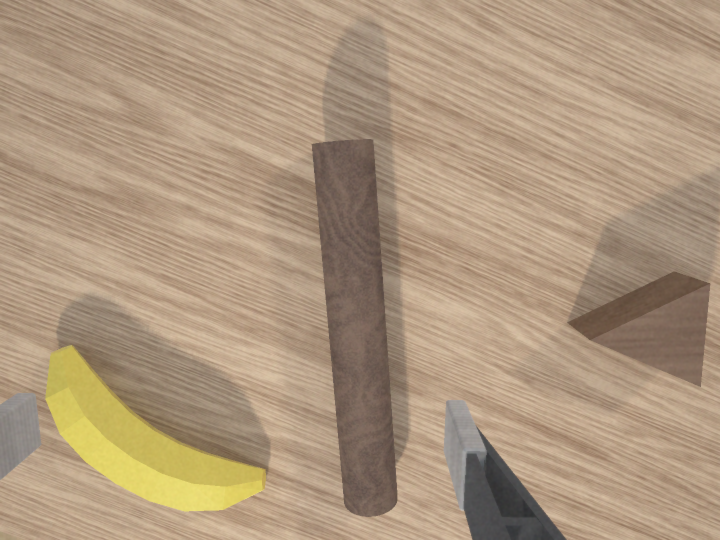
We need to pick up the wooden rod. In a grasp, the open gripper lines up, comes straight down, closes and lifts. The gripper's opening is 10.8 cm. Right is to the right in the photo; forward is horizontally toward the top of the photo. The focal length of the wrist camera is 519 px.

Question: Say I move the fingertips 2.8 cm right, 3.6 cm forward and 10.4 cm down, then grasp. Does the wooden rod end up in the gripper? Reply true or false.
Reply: false

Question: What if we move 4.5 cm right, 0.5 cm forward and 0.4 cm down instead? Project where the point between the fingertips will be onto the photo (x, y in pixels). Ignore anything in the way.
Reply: (408, 398)

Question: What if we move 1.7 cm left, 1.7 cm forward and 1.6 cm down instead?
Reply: (192, 343)
